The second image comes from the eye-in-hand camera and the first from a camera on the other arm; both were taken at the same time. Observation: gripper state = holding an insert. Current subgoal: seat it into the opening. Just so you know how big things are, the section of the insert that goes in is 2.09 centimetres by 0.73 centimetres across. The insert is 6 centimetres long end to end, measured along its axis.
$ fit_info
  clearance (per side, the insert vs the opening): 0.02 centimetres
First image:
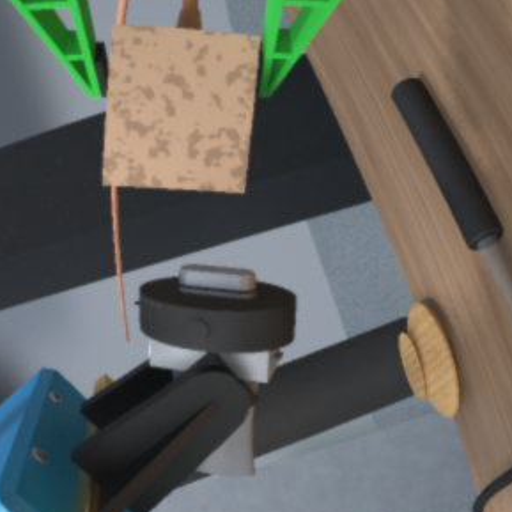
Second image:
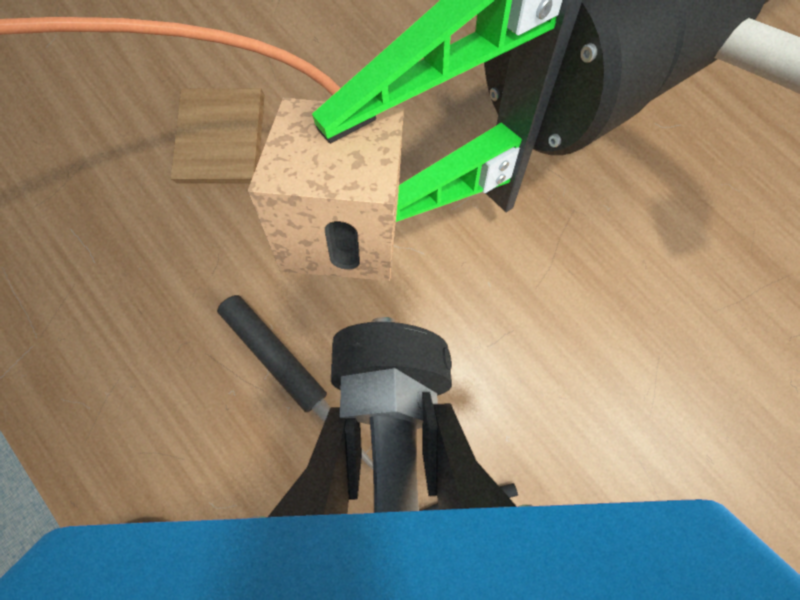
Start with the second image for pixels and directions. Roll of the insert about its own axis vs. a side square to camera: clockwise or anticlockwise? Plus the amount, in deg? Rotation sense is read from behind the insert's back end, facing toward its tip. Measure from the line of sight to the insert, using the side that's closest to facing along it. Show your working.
Across its tip, its midline runs from x=381, y=331 to x=403, y=327
Square to the camera, that would run from x=380, y=329 to x=404, y=328
So it's rolled about 23° anticlockwise
Final answer: Anticlockwise, 23 degrees
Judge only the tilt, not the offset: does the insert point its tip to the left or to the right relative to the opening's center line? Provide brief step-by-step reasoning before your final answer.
Tip at x=392, y=329
30 mm back along its center line: x=395, y=435
If it were straight, that would be at x=383, y=434
The difference has a component of 12.7 px to the right
At about 3.83 px/mm, that's 12.7 / 3.83 = 3.3 mm
Its back end leans asin(3.3 / 30) = 6° that way, so its tip points to the left
Final answer: Left
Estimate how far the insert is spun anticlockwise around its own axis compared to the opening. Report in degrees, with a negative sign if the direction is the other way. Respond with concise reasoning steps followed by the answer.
Across its tip, its midline runs from x=381, y=331 to x=403, y=327
Matched to the opening, that would run from x=380, y=329 to x=404, y=329
So it's rolled about 26° anticlockwise
Final answer: 26
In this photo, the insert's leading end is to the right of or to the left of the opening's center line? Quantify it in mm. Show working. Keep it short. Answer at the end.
Tip at x=392, y=329, opening at x=343, y=247
Gap along the axis ≈ 20.4 mm
Pushed straight in, it lands at x=397, y=272
Its miss has a component of 56.7 px to the right
Scale that way ≈ 3.21 px/mm
Offset = 56.7 / 3.21 = 17.7 mm
Final answer: Right, 17.7 mm
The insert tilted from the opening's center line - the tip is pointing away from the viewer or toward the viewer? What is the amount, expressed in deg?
Toward, 3 degrees
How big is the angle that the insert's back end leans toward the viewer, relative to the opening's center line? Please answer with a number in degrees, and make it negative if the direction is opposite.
-3
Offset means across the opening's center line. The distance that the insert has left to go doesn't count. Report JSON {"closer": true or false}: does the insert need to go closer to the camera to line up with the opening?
{"closer": true}
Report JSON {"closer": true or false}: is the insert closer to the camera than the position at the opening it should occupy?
{"closer": false}
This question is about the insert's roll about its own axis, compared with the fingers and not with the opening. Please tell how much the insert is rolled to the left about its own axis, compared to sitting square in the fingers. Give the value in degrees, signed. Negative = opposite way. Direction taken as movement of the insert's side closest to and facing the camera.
24
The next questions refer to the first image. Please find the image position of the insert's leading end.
x=217, y=269
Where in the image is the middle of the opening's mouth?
x=176, y=177
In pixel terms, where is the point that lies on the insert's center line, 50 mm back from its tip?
x=213, y=436
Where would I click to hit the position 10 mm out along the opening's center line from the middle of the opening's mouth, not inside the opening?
x=173, y=212
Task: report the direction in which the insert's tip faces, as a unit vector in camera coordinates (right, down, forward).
[0.01, -0.97, -0.26]
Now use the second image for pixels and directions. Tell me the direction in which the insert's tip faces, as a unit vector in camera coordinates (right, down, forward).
[-0.04, -0.90, 0.44]
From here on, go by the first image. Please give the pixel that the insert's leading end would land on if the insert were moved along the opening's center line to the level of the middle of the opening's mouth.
x=225, y=193
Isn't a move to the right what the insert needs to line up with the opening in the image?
No
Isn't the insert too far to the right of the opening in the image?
Yes
